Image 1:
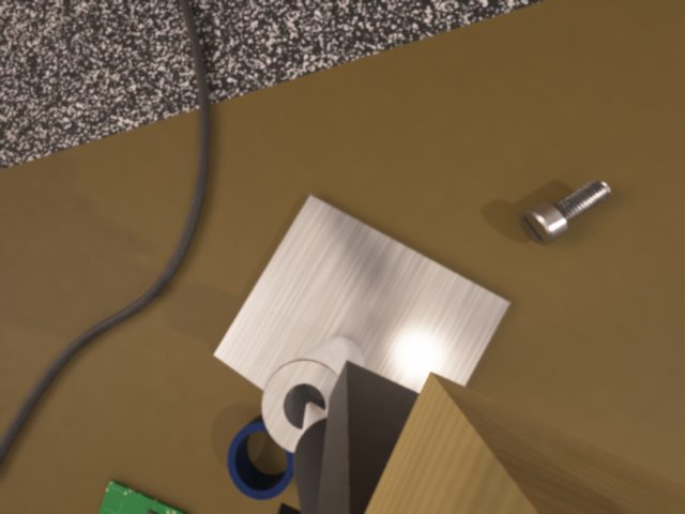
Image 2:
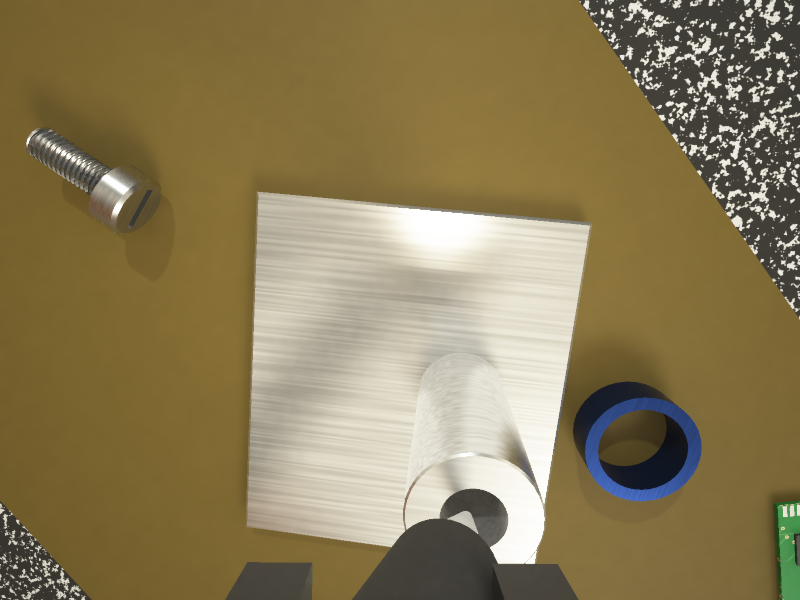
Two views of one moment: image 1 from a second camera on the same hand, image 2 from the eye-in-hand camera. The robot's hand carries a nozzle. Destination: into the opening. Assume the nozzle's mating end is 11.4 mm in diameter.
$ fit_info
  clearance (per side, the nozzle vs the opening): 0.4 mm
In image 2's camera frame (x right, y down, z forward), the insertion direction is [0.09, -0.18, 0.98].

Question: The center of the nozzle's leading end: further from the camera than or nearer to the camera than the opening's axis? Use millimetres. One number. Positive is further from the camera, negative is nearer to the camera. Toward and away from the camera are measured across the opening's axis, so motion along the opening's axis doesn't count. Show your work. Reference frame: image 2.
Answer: Image 2: tip at (465,517), opening at (473,519)
Image 1: tip at (310,406), opening at (304,406)
Let g be the gap along the axis, d the offset away from image 2's camera, and s the offset to the right in image 2
s ≈ -1.3 mm
In image 2 it looks -0.4 mm out along the axis: 0.57 g + 0.82 d + 0.01 s = -0.4
In image 1 it looks 1.3 mm across the axis (right is positive): -0.94 d + 0.33 s = 1.3
Solving: g = 2.0 mm, d = -1.8 mm
Answer: -1.8
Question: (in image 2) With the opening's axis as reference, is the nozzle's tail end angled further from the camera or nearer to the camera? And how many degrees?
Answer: 21° nearer
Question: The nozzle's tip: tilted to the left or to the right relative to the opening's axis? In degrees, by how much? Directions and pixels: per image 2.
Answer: 7° right
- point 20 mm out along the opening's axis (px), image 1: (280,437)
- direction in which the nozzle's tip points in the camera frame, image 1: [-0.24, 0.14, 0.96]
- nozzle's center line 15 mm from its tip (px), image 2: (455,546)
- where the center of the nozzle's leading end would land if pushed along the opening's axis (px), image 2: (465,510)
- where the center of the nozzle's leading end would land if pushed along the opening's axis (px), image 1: (312,404)
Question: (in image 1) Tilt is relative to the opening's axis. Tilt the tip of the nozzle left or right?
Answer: Right
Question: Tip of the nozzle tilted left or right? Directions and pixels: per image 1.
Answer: Left
